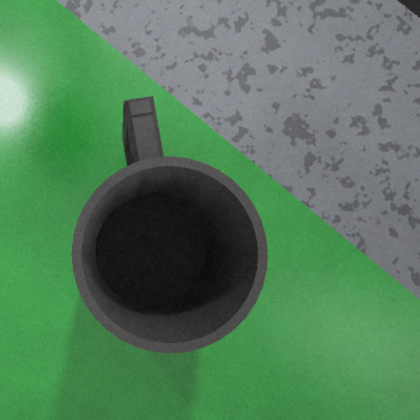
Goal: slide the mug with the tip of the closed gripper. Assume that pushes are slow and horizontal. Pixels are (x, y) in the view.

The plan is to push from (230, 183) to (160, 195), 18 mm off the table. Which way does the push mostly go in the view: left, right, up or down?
left

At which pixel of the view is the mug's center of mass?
(154, 238)

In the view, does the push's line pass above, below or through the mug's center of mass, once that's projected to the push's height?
Above it

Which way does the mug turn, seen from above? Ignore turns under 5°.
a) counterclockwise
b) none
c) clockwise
a
